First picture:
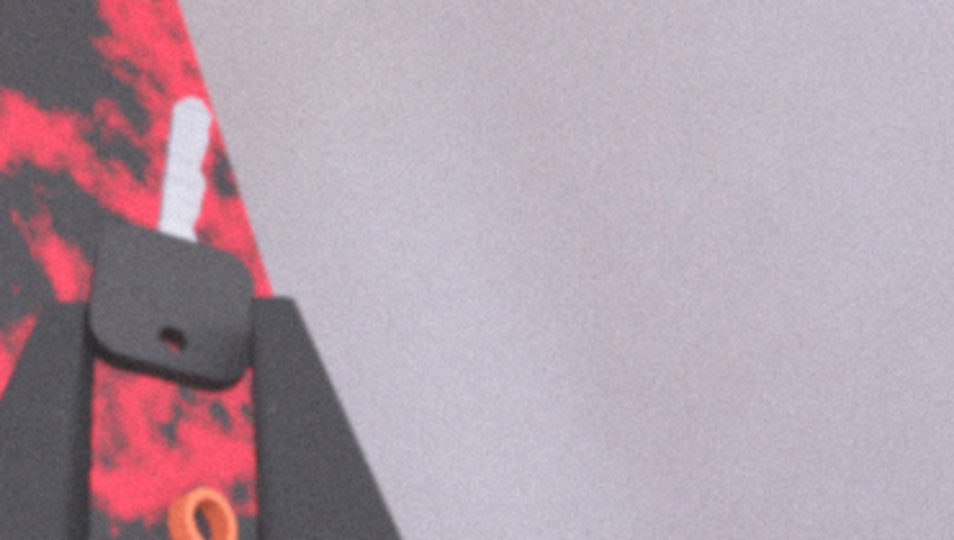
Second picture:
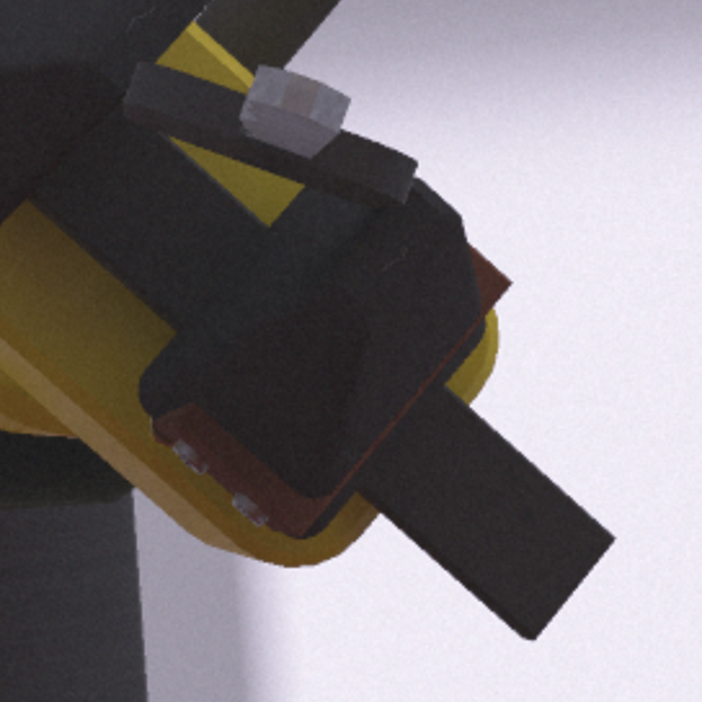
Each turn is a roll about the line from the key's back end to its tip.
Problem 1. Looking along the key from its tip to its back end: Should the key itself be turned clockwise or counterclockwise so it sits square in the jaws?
Clockwise
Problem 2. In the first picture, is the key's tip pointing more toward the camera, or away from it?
Away
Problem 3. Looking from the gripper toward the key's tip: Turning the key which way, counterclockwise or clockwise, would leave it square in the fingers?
Counterclockwise
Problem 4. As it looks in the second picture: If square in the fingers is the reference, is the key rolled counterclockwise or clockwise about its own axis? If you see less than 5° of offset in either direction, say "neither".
Counterclockwise
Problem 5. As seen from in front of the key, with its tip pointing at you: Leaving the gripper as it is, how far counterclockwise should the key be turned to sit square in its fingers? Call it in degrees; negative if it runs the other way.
-21.8
